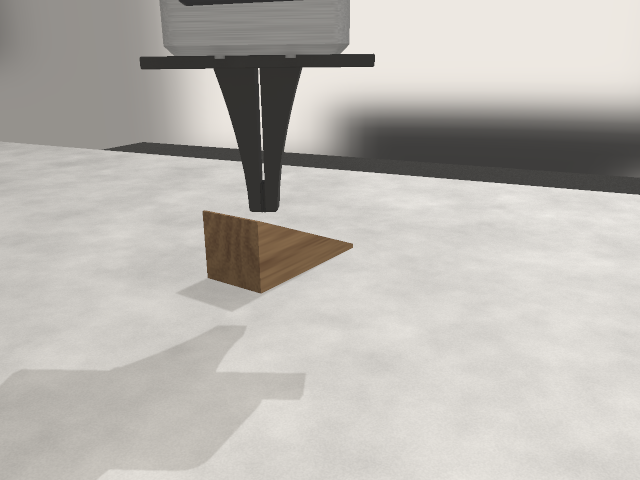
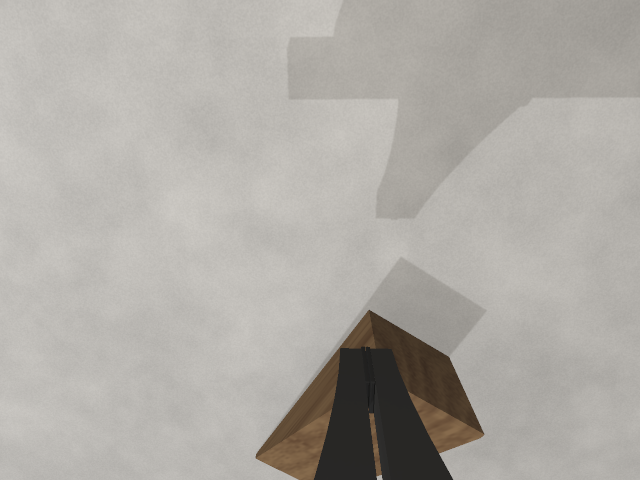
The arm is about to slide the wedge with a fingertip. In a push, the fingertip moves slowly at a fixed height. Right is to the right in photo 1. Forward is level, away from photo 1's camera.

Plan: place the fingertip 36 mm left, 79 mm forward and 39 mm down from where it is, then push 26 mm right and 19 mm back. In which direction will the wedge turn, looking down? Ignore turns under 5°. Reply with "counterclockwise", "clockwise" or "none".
none
